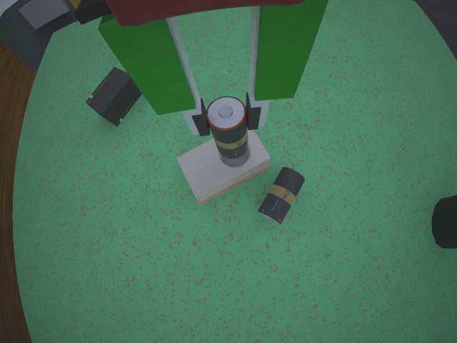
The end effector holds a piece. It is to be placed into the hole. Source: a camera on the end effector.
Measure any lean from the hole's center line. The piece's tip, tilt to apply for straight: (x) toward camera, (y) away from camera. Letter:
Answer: y

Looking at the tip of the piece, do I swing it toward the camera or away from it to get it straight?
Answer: Away
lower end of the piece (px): [232, 144]
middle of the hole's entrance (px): [234, 152]
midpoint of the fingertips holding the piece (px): [228, 124]
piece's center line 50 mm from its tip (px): [225, 112]
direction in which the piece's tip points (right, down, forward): [0.10, 0.30, 0.95]

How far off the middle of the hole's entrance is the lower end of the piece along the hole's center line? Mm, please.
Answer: Can't tell exactly at this size: probably 9 to 31 mm. A closer look would settle it.
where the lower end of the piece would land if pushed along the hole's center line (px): [233, 151]
